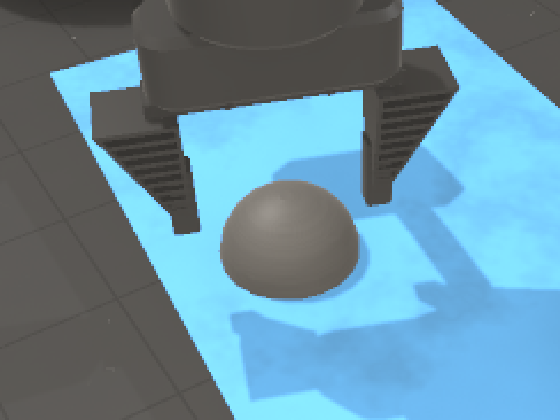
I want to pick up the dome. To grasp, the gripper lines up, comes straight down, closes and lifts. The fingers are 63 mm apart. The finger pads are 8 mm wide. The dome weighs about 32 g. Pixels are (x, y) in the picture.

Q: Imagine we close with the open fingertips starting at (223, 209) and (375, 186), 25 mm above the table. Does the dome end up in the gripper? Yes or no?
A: No
